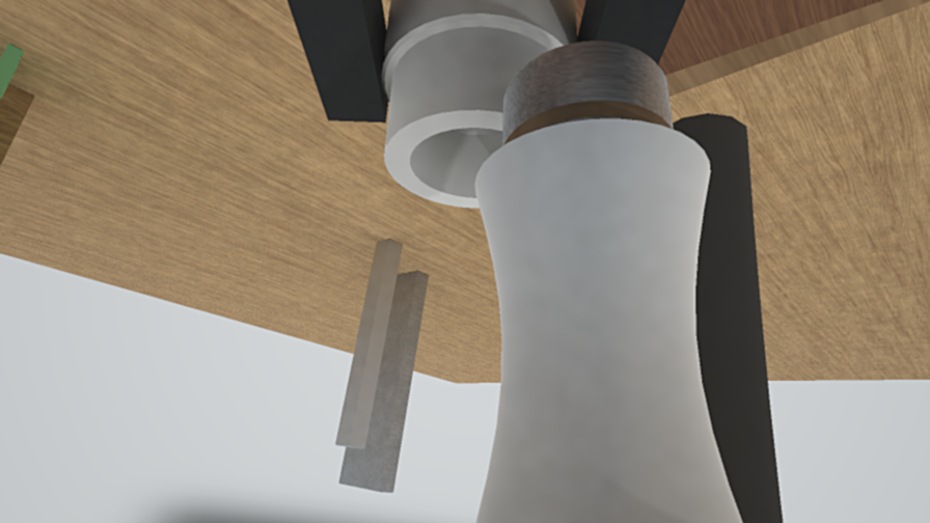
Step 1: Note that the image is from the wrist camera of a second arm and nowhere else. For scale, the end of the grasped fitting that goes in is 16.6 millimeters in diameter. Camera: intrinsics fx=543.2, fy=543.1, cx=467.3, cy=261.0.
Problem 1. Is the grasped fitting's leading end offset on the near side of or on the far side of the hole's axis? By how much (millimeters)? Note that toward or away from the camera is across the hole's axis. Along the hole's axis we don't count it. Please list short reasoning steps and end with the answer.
Leading end at (583, 97), hole at (476, 166)
Gap along the axis ≈ 0.2 mm
Pushed straight in, it lands at (582, 95)
Its miss has a component of 68.1 px to the near side
Scale that way ≈ 4.89 px/mm
Offset = 68.1 / 4.89 = 13.9 mm
So: 13.9 mm to the near side

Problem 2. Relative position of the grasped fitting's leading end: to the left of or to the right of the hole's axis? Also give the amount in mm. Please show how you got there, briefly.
Leading end at (583, 97), hole at (476, 166)
Gap along the axis ≈ 0.2 mm
Pushed straight in, it lands at (582, 95)
Its miss has a component of 104.8 px right
Scale that way ≈ 8.56 px/mm
Offset = 104.8 / 8.56 = 12.2 mm
So: 12.2 mm right

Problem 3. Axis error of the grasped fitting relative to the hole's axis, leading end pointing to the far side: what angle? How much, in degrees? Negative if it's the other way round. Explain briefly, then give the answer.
If it were straight, the grasped fitting would be seen about 53° from end-on
It's seen about 52° from end-on
Its rear end leans 53 - 52 = 1° to the near side, so its leading end points to the far side
So: 1

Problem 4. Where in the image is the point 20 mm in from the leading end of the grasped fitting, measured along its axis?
(592, 277)

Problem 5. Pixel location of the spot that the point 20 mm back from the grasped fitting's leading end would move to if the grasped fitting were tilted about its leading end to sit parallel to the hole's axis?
(591, 278)

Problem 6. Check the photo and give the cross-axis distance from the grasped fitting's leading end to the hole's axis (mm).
18.5

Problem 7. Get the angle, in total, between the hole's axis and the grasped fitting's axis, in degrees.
1
